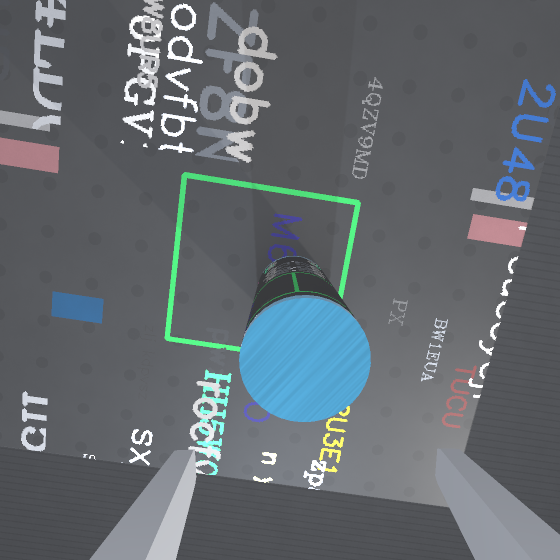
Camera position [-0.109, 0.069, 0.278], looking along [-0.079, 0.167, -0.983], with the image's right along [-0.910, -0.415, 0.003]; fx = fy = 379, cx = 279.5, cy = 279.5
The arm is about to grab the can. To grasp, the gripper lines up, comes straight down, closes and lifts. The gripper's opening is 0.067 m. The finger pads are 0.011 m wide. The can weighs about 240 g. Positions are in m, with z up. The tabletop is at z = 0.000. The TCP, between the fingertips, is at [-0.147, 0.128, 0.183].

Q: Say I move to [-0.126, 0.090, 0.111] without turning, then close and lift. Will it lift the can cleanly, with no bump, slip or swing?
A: No.
